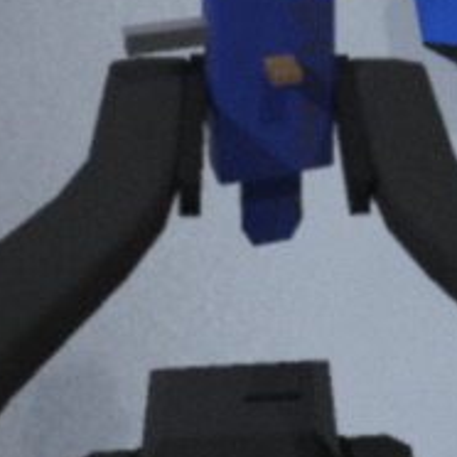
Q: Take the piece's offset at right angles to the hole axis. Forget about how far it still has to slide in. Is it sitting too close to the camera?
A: Yes
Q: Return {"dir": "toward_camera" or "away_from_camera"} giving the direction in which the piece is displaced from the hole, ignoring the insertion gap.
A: {"dir": "toward_camera"}
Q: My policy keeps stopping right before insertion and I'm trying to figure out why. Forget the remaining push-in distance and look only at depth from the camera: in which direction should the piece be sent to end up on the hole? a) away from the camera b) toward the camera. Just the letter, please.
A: a
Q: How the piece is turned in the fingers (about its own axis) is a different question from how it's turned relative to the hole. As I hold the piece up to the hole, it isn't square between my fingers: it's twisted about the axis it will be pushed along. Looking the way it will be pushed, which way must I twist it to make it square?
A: Clockwise
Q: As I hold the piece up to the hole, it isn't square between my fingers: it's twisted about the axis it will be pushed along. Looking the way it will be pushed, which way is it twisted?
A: Counterclockwise
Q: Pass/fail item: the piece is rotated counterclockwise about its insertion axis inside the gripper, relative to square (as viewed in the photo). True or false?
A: True
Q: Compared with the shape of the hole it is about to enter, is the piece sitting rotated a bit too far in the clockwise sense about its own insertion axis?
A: No
